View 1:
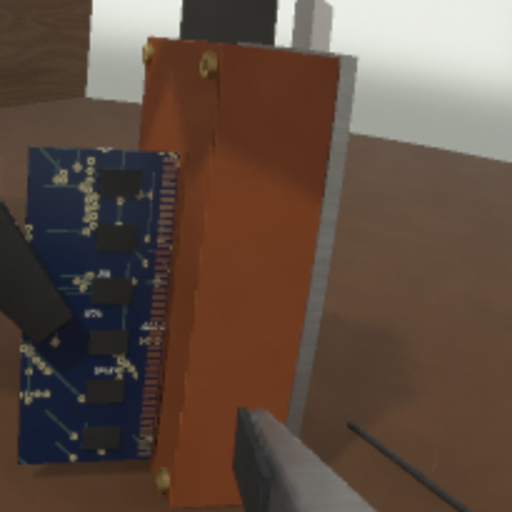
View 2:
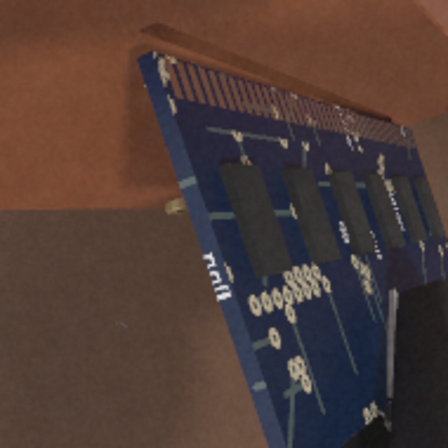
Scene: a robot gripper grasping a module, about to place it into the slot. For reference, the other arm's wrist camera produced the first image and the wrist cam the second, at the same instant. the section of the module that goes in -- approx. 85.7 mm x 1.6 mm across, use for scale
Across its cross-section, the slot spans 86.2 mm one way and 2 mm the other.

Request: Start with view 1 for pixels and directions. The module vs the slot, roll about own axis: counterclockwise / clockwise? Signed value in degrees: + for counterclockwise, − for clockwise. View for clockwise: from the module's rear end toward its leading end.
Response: 1
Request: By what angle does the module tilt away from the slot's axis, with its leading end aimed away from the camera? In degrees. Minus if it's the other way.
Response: 1
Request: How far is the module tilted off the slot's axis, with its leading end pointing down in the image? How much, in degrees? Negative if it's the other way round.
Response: -1
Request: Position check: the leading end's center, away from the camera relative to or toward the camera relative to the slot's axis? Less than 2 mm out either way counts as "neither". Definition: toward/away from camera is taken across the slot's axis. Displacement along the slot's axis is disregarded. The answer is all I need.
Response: neither
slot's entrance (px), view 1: [170, 314]
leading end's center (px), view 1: [164, 314]
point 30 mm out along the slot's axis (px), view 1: [58, 313]
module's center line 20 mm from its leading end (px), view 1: [90, 314]
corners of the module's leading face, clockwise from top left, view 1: [177, 160], [179, 161], [151, 452], [150, 449]
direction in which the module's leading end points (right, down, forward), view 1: [0.98, -0.02, 0.21]
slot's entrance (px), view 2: [319, 93]
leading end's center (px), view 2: [323, 105]
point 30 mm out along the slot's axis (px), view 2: [387, 312]
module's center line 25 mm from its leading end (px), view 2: [384, 286]
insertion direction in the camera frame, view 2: [-0.29, -0.96, -0.02]
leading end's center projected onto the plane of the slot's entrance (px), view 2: [319, 93]
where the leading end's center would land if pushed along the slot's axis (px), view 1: [170, 314]
